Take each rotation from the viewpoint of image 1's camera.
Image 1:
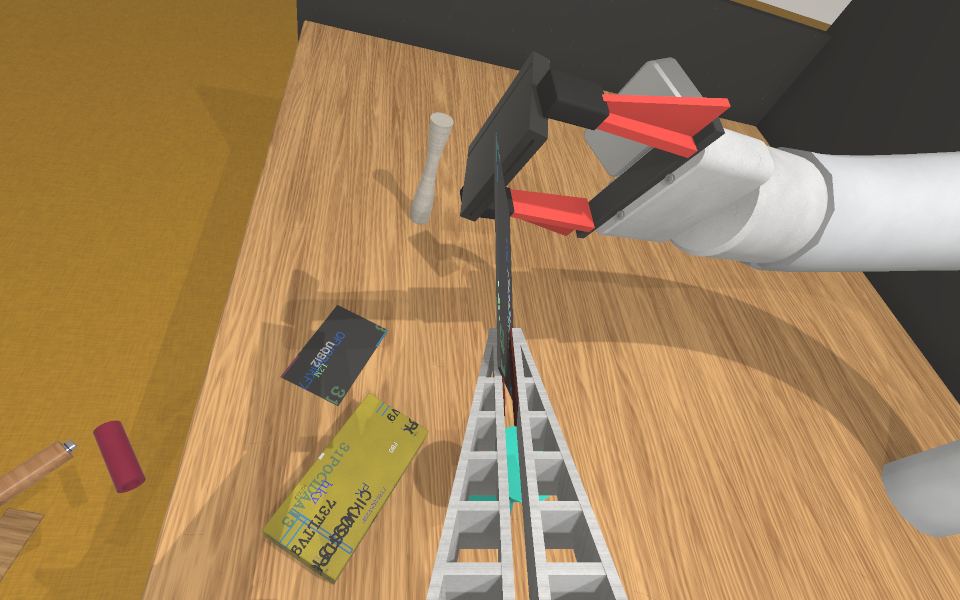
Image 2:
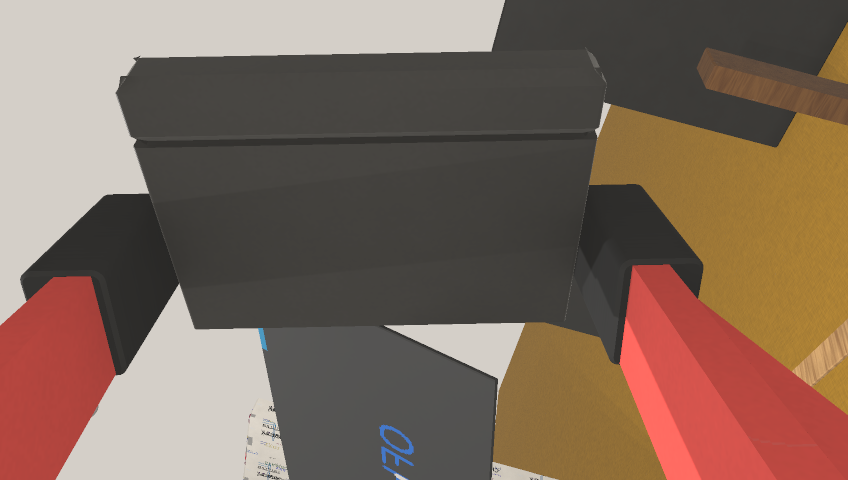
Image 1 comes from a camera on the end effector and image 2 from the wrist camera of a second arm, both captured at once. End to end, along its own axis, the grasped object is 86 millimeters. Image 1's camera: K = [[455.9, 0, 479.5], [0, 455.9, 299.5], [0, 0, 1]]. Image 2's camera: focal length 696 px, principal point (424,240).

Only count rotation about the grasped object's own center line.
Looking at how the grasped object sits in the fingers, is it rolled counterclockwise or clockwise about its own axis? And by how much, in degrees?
counterclockwise, 9°
